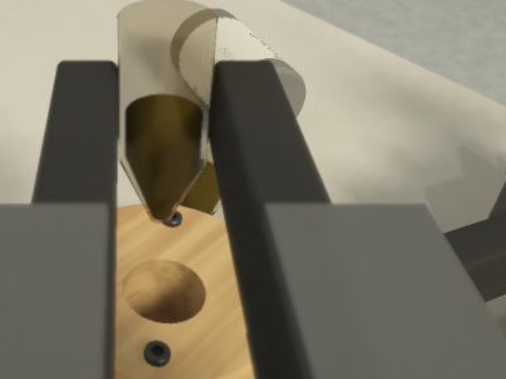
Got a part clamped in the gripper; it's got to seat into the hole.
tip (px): (160, 217)
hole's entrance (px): (164, 289)
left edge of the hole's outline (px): (123, 283)
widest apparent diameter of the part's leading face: 21 px
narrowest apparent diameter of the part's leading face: 14 px
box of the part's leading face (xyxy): [149, 210, 170, 223]
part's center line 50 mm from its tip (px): (166, 36)
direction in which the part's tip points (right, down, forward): [0.00, 0.85, 0.52]
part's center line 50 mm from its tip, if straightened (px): (183, 39)
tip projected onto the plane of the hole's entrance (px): (148, 303)
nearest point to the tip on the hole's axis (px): (177, 204)
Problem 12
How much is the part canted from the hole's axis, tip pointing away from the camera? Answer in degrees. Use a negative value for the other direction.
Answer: -1
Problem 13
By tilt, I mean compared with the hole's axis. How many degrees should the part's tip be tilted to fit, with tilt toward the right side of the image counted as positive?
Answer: -4°
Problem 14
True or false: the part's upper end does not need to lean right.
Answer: false
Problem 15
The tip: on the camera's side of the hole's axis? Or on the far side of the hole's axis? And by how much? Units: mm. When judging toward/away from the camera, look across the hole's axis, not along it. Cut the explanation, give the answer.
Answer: camera's side, 5.9 mm
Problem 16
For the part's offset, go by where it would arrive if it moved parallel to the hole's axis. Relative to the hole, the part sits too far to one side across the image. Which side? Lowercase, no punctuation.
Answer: left
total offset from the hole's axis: 7.0 mm
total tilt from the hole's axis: 4°
